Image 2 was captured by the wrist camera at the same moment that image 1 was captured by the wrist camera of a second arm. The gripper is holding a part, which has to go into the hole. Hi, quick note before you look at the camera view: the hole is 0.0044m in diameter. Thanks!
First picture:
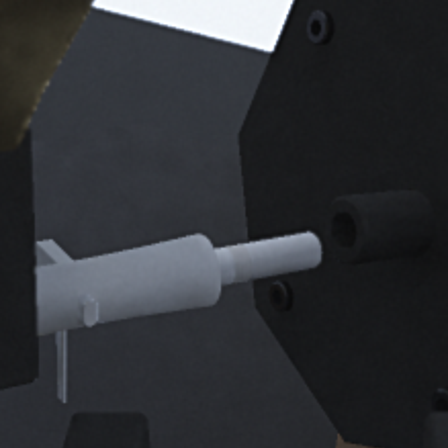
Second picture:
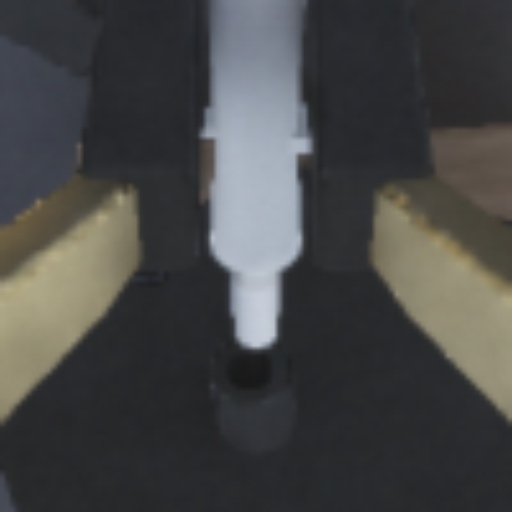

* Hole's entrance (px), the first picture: [343, 230]
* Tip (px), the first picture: [312, 249]
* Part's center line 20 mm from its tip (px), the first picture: [145, 281]
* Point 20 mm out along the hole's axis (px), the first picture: [188, 248]
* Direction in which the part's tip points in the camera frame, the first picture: [0.85, -0.16, 0.51]
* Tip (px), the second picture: [256, 331]
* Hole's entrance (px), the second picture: [250, 369]
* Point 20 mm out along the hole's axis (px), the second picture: [234, 252]
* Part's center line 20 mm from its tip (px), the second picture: [256, 189]
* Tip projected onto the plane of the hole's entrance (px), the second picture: [258, 349]
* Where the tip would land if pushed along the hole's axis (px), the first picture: [336, 246]
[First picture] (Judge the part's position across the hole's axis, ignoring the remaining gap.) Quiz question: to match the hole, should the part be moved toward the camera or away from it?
Toward it
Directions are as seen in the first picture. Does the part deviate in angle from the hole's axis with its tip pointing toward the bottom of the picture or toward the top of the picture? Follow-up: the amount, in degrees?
Up, 3.1°
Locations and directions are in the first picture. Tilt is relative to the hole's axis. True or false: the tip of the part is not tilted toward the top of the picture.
False
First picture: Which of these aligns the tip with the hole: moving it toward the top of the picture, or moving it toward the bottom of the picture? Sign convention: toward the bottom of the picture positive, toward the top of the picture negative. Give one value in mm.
-2
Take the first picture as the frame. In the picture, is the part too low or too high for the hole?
It's too low in the picture.
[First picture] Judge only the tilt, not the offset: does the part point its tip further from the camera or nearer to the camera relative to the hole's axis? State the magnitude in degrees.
Nearer, 5.3°
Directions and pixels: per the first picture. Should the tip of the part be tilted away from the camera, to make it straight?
Yes
